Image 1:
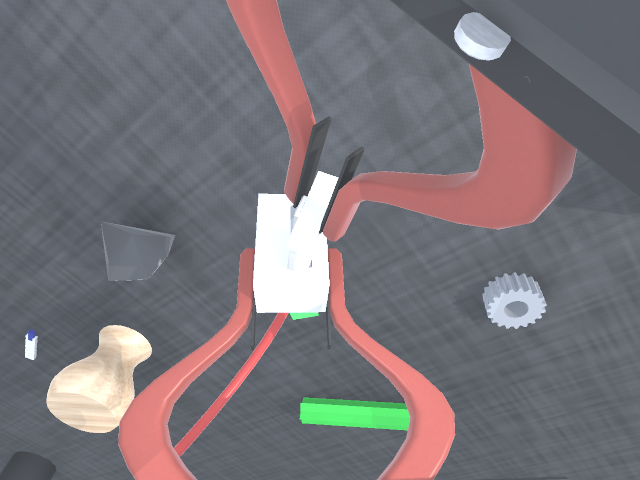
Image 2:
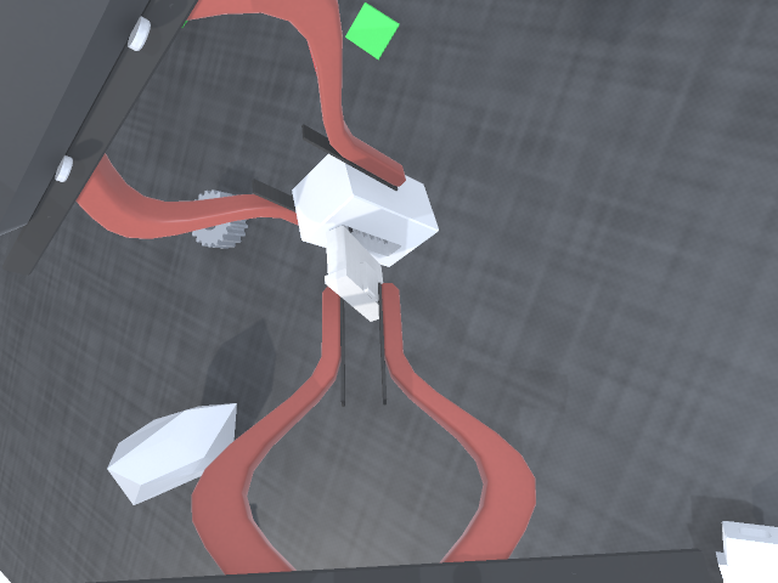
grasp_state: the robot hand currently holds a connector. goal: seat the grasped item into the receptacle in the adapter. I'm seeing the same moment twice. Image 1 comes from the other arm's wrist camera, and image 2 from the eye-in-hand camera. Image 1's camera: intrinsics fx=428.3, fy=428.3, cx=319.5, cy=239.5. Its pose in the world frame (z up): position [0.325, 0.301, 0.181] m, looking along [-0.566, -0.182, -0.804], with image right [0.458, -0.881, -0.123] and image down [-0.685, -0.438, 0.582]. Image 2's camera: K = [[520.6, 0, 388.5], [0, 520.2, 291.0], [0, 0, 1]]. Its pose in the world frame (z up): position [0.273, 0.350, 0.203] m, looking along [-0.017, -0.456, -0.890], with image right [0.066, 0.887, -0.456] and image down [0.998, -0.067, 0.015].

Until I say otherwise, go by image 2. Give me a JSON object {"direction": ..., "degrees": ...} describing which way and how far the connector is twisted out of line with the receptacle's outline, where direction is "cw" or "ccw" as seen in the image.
{"direction": "cw", "degrees": 20}
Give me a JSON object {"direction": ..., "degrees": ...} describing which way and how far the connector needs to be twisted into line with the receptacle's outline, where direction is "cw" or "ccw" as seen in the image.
{"direction": "ccw", "degrees": 20}
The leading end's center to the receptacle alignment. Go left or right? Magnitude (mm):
right, 3.5 mm
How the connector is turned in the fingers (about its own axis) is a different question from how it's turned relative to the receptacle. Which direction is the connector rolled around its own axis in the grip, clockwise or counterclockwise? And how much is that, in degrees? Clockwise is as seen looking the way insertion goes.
counterclockwise, 27°
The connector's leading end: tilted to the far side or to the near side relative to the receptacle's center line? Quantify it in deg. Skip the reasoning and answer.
far side, 5°
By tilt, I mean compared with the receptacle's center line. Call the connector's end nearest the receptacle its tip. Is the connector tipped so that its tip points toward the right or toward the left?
Its tip points toward the right.
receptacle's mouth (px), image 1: (300, 234)
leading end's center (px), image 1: (309, 239)
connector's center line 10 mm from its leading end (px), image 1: (312, 220)
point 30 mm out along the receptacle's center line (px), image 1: (303, 152)
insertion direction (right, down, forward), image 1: [-0.06, 0.58, 0.81]
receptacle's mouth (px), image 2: (366, 241)
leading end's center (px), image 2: (354, 249)
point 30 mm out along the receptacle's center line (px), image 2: (395, 349)
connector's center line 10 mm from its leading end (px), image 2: (357, 282)
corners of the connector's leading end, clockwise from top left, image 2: (324, 231), (342, 224), (381, 265), (365, 271)
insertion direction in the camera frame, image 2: [-0.23, -0.86, 0.45]
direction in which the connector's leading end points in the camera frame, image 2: [-0.11, -0.85, 0.52]
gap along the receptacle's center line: 1.7 mm
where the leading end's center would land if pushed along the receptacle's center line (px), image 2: (353, 243)
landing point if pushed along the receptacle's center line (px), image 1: (309, 243)
